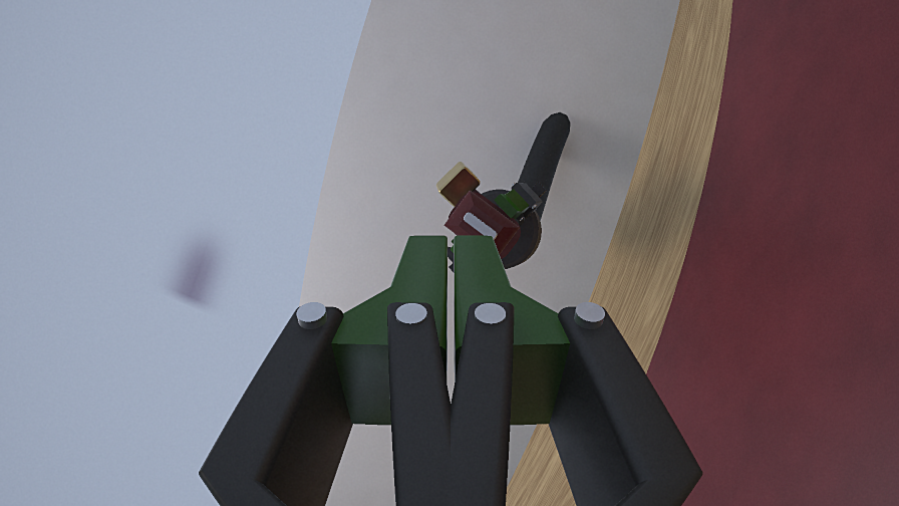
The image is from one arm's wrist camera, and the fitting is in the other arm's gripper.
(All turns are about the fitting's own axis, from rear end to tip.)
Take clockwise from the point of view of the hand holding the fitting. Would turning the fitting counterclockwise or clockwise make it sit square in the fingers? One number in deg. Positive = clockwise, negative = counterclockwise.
-9.8

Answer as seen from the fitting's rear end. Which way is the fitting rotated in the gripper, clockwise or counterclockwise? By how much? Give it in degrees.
9.8° clockwise
